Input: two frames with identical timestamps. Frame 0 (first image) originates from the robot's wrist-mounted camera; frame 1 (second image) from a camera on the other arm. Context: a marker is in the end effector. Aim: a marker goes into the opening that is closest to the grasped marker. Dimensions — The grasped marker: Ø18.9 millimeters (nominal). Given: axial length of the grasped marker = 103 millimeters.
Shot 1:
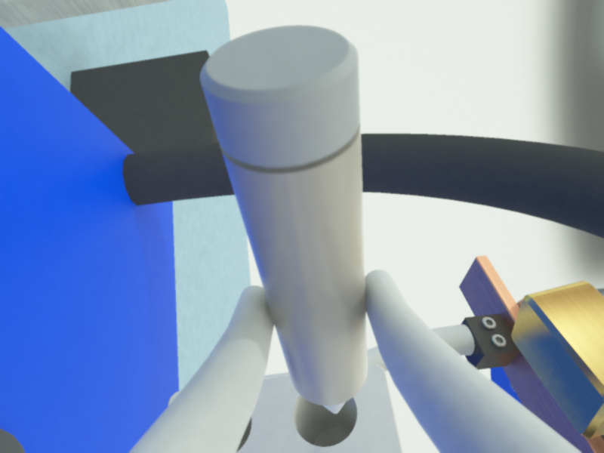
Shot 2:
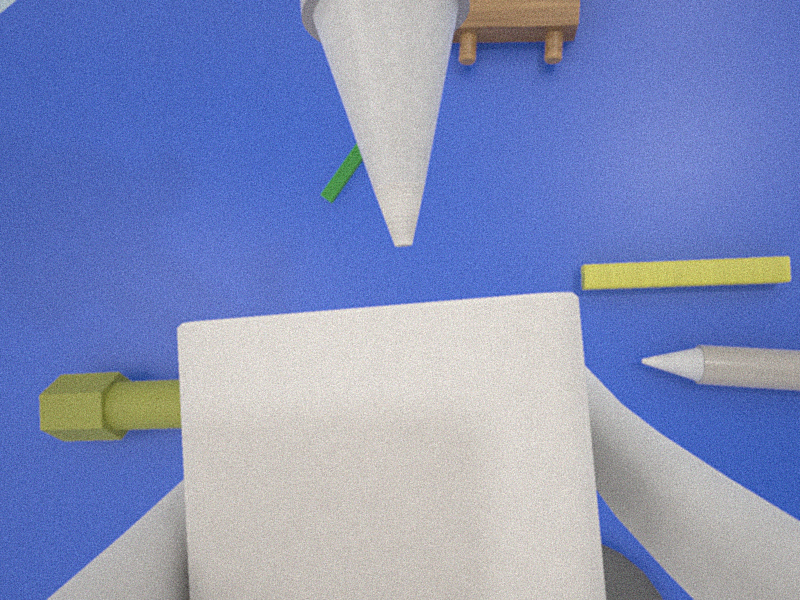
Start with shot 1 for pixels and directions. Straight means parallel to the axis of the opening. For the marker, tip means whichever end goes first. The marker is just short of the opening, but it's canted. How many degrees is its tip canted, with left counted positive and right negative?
+2.2°

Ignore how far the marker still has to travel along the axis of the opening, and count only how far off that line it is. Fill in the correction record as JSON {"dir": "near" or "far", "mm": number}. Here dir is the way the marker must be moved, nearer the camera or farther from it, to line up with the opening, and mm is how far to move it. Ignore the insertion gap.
{"dir": "far", "mm": 3.5}

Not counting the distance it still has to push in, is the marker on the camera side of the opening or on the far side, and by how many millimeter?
On the camera side, 3.5 mm.

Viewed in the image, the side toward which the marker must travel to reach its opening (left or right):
Left

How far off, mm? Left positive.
-3.1 mm
